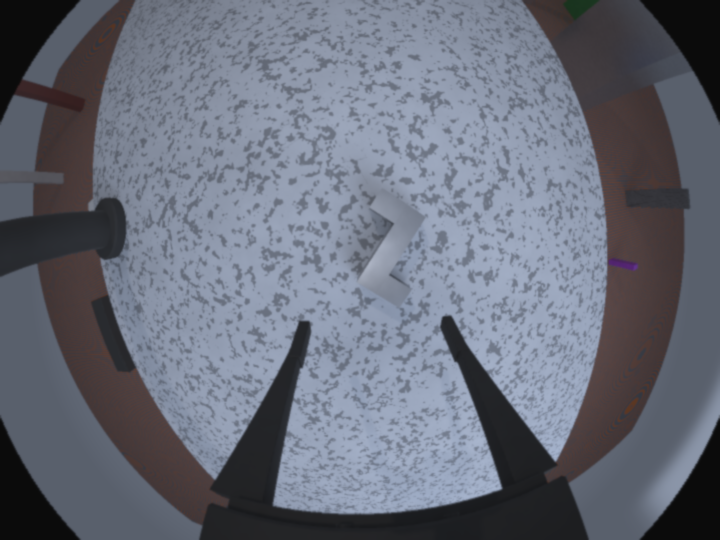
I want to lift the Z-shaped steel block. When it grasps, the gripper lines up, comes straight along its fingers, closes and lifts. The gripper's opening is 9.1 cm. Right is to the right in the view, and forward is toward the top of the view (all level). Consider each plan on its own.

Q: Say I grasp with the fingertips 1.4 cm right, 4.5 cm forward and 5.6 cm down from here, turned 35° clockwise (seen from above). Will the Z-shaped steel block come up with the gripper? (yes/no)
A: yes

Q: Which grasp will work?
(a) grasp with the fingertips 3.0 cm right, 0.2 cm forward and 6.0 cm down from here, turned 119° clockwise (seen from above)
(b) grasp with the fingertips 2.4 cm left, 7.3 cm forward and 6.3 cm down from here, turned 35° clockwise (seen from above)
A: (a)

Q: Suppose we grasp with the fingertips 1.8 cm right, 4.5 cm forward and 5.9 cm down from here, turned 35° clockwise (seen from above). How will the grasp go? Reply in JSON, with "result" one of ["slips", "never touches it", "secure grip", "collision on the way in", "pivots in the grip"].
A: {"result": "secure grip"}

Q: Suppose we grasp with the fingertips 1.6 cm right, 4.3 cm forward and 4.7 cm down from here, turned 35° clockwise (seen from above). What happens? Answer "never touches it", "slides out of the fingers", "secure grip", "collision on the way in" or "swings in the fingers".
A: never touches it

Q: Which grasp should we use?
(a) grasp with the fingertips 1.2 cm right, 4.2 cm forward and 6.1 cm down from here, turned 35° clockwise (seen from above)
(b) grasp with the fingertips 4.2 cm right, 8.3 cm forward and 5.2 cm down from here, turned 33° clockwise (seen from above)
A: (a)

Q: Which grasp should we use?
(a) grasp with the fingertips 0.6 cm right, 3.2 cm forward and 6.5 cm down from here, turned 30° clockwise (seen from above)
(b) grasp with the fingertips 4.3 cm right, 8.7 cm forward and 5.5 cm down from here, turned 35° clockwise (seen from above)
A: (a)

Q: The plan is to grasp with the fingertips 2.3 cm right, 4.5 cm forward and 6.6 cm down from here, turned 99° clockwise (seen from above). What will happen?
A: A finger hits the Z-shaped steel block on the way in.

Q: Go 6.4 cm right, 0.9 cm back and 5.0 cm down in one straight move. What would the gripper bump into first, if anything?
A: Nothing

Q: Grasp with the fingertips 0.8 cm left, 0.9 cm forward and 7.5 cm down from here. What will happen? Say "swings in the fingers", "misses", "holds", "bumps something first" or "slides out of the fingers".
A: bumps something first

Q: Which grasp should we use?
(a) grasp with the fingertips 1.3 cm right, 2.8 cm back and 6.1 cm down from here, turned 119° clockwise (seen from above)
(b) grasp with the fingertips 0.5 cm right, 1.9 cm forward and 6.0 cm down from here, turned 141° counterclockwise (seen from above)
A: (b)
